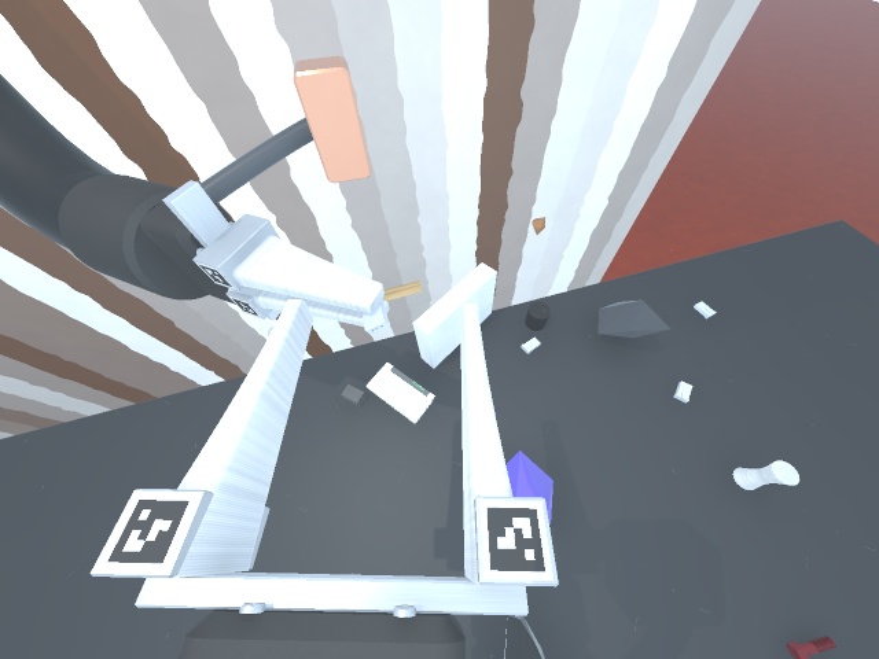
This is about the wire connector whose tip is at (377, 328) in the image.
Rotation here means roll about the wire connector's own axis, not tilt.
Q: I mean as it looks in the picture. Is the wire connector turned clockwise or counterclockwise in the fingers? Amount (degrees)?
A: Counterclockwise, 18 deg
